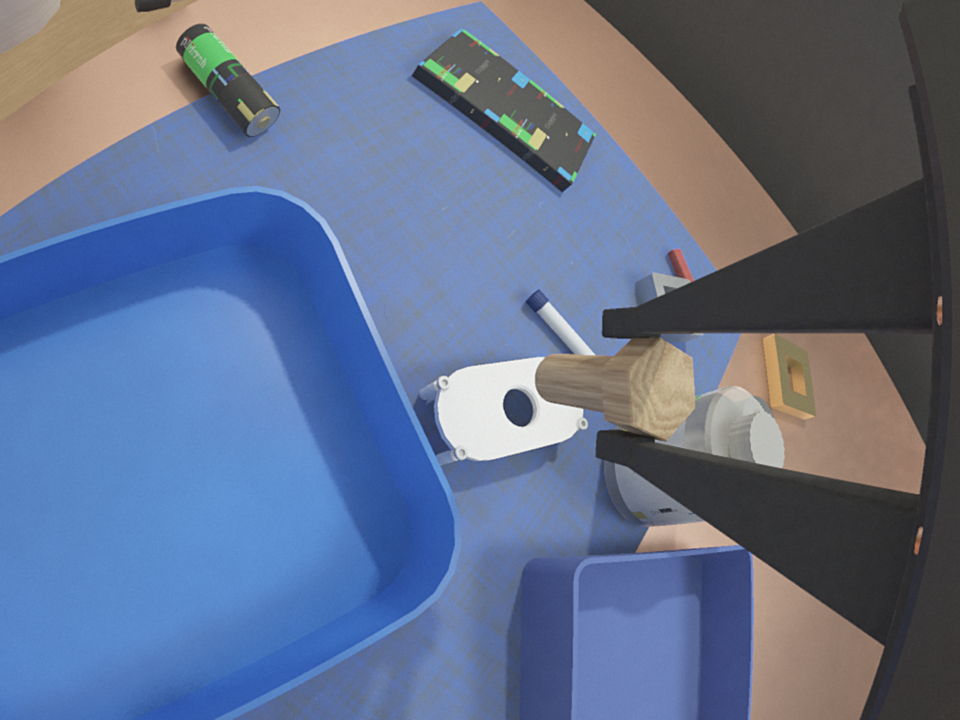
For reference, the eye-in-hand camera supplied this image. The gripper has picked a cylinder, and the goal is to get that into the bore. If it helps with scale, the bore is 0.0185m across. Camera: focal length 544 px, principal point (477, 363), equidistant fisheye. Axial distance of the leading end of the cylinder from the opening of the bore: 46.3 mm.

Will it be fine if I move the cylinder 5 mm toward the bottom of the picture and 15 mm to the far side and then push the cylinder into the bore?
No. Swing the cylinder's rear end 15.8° toward the top of the picture and 11.2° to the far side, pivoting on its tip. Then make that move, and guide it straight in.
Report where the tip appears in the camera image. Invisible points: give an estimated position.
(555, 378)
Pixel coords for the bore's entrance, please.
(521, 406)
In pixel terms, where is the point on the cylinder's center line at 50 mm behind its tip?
(648, 388)
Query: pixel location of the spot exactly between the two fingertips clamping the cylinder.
(611, 384)
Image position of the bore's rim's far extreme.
(536, 400)
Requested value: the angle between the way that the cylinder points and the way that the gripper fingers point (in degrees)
0.0°
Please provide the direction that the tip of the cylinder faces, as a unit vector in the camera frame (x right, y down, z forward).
[-0.41, -0.03, 0.91]
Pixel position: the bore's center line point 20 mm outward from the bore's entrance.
(547, 396)
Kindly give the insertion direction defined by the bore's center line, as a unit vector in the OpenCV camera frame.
[-0.49, 0.28, 0.83]
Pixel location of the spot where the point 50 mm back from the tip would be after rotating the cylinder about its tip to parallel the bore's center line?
(655, 334)
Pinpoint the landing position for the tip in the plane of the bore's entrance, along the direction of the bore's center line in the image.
(491, 406)
